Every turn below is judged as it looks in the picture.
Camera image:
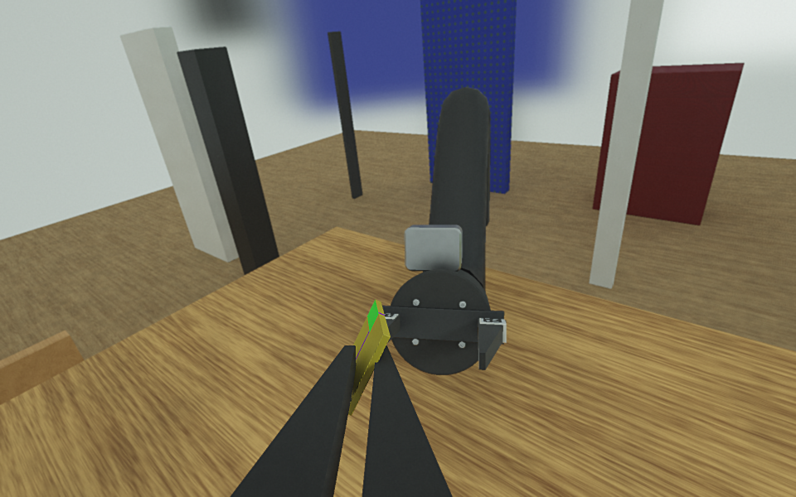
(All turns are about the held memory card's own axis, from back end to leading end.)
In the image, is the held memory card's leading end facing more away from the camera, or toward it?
away
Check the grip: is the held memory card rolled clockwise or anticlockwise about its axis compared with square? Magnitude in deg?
clockwise, 26°
